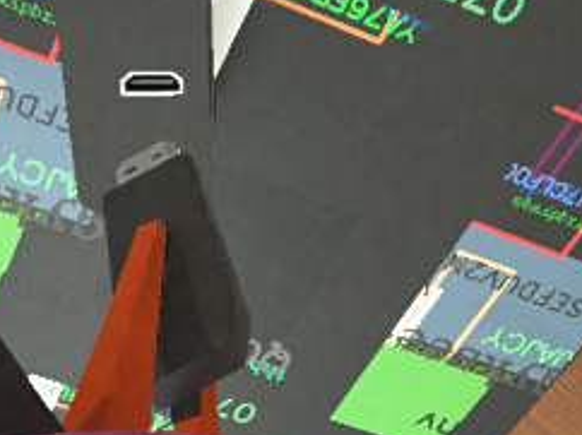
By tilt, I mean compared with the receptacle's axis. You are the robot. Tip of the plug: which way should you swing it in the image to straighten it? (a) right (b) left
a
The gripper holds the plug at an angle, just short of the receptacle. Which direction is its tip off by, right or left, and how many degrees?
Left, 13.5 degrees
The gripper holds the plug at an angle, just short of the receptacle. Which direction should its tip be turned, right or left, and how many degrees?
Right, 13.5 degrees
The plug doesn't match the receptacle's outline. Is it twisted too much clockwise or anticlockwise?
anticlockwise
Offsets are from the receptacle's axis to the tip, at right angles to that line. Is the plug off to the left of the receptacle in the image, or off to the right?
It's off to the right.
